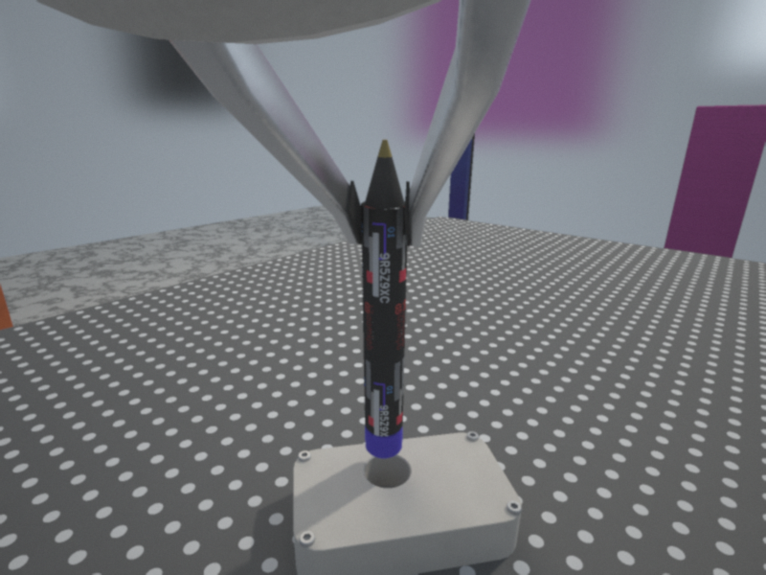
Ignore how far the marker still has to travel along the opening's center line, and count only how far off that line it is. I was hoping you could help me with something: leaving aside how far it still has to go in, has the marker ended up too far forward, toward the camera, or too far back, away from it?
back
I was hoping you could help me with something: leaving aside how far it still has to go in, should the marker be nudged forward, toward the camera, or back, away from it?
forward
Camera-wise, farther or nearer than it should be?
Farther
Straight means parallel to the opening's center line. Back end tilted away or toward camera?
toward
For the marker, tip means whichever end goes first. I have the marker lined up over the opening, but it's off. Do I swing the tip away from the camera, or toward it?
Toward the camera.
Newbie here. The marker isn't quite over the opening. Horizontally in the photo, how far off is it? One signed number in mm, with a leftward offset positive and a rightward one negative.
+1.9 mm
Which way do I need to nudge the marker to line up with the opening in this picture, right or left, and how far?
Right, 1.9 mm
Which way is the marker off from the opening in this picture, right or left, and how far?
Left, 1.9 mm
